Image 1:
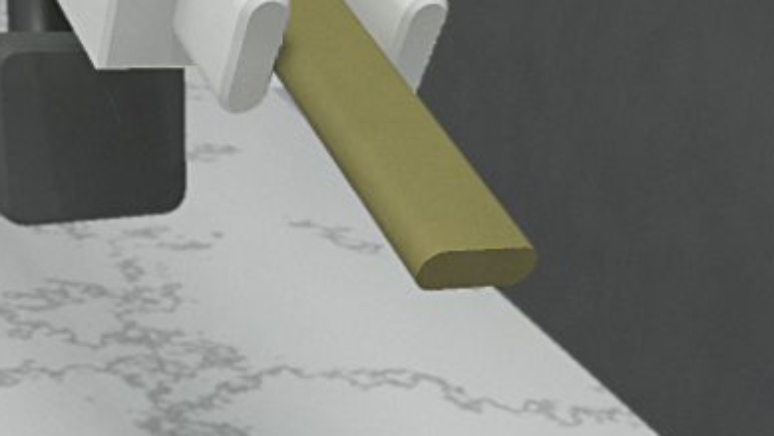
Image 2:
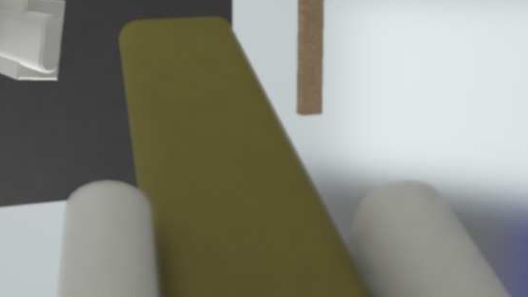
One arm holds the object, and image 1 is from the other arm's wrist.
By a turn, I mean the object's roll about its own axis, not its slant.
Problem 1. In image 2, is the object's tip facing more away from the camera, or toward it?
away

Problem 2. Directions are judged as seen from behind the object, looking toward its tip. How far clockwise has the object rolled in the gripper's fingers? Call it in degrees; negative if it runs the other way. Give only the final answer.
-1.9

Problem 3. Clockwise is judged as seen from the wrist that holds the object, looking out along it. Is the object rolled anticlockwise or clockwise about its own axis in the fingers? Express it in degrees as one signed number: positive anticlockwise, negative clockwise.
1.9

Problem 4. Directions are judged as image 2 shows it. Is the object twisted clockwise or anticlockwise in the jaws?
anticlockwise
